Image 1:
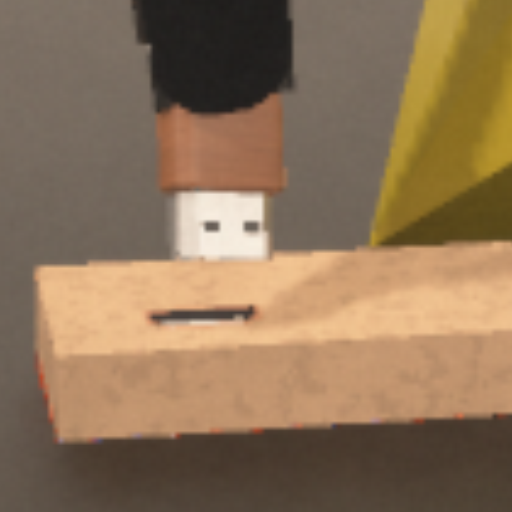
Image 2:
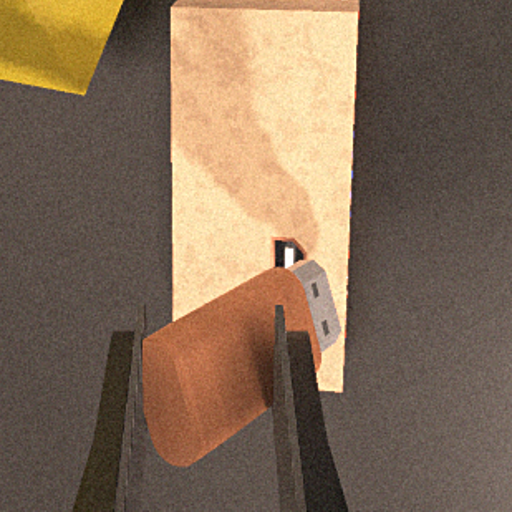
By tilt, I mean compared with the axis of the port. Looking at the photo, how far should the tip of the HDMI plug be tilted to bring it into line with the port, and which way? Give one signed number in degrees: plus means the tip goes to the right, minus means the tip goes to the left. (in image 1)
-2°
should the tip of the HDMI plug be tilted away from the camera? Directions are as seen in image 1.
yes
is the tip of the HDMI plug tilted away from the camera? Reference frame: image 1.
no
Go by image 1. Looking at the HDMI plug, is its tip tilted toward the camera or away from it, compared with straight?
toward
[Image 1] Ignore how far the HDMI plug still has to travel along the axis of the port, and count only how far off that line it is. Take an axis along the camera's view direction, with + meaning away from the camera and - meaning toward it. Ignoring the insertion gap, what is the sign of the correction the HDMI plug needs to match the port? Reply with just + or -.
+
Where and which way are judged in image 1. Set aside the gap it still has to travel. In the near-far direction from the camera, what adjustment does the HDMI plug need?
Move it farther from the camera.
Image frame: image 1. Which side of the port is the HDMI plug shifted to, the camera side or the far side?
The camera side, 6.1 mm.
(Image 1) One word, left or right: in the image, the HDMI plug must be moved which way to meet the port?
left
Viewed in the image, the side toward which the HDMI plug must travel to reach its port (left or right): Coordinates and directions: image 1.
Left
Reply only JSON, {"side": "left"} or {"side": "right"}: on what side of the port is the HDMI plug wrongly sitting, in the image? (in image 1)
{"side": "right"}
